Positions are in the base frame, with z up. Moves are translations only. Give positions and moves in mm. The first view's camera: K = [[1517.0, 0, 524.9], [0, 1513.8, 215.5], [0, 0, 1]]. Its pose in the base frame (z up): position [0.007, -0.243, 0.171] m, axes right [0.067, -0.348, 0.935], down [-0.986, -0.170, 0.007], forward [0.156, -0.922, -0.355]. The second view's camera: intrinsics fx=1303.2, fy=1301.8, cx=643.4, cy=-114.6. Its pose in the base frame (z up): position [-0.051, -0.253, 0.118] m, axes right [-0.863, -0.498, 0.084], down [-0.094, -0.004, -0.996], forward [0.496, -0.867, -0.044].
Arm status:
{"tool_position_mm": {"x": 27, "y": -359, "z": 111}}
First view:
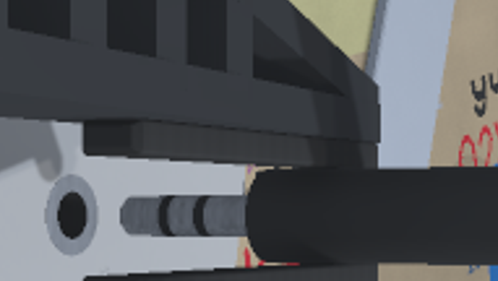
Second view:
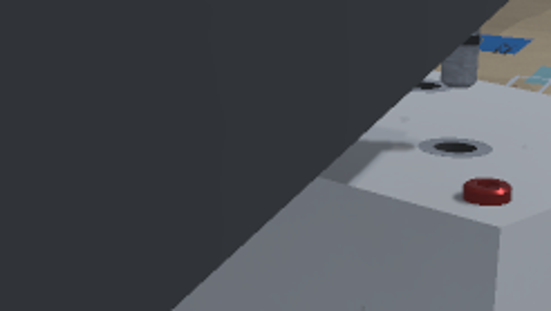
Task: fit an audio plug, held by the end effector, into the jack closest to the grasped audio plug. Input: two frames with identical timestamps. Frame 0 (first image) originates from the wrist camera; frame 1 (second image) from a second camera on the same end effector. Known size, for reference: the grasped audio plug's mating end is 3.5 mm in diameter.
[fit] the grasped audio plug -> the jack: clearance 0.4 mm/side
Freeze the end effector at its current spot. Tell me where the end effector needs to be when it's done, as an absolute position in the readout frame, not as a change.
{"x": 27, "y": -359, "z": 111}
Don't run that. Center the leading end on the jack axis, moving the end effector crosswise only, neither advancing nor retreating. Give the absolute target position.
{"x": 27, "y": -359, "z": 111}
